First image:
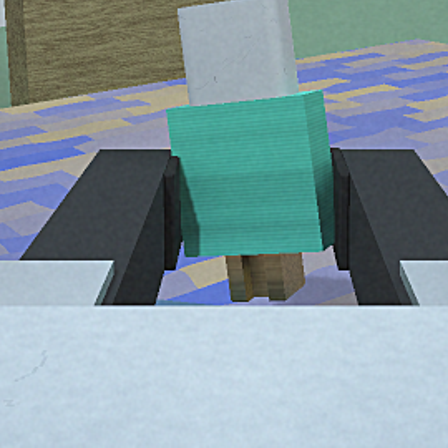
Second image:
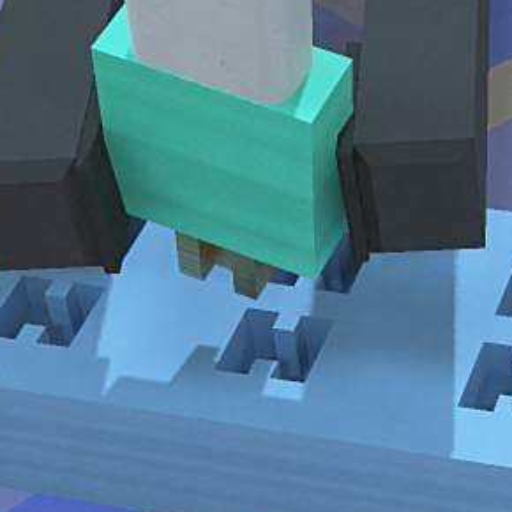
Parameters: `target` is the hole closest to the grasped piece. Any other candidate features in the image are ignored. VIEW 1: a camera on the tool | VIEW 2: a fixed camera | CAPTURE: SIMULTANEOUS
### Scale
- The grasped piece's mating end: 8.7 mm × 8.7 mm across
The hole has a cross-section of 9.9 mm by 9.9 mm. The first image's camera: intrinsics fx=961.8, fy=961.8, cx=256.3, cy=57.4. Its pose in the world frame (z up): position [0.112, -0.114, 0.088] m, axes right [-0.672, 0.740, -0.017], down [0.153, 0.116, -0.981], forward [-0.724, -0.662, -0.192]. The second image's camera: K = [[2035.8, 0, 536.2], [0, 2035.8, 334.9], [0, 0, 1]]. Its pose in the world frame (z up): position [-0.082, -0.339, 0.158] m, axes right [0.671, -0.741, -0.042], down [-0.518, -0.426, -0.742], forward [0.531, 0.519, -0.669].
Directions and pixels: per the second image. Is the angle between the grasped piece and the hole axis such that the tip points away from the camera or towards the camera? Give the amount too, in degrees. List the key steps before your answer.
Tip at (237, 258)
30 mm back along its center line: (221, 48)
If it were straight, that would be at (192, 9)
The difference has a component of 36.4 px towards the camera
At about 5.95 px/mm, that's 36.4 / 5.95 = 6.1 mm
Its upper end leans asin(6.1 / 30) = 12° that way, so its tip points away from the camera
Answer: Away, 12 degrees
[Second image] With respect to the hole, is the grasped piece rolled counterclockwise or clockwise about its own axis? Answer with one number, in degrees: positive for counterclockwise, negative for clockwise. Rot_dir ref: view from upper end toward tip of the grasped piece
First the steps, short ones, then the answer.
Across its tip, its midline runs from (201, 245) to (274, 271)
Matched to the hole, that would run from (199, 248) to (276, 267)
So it's rolled about 7° clockwise
Answer: -7
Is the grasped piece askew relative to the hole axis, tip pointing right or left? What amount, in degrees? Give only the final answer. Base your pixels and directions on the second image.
Left, 4 degrees
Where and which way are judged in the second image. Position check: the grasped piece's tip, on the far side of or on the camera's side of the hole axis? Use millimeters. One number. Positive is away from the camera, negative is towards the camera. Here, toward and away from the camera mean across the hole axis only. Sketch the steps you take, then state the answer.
The second image: tip at (237, 258), hole at (275, 344)
The first image: tip at (269, 293), hole at (251, 344)
Let g be the gap along the axis, d the offset away from the second image's camera, and s the offset to the right in the second image
s ≈ -2.2 mm
In the second image it looks 9.4 mm out along the axis: 0.75 g + 0.66 d = 9.4
In the first image it looks 7.3 mm out along the axis: 0.89 g - 0.46 d - 0.09 s = 7.3
Solving: g = 9.7 mm, d = 3.3 mm
Answer: +3.3
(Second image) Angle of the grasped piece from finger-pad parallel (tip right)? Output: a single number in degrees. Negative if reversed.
-7
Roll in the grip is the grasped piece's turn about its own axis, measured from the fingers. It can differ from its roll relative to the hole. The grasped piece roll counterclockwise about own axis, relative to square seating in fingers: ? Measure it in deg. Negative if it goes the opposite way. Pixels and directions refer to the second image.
-22
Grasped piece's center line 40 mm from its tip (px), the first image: (235, 29)
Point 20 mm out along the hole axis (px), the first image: (248, 222)
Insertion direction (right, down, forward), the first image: [0.02, 0.98, 0.19]
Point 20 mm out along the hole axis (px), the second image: (248, 193)
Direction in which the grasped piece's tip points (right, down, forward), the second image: [-0.07, 0.60, 0.79]
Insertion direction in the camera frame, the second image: [0.04, 0.74, 0.67]
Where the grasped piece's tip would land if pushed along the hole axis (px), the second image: (250, 328)
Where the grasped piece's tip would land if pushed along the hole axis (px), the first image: (269, 353)
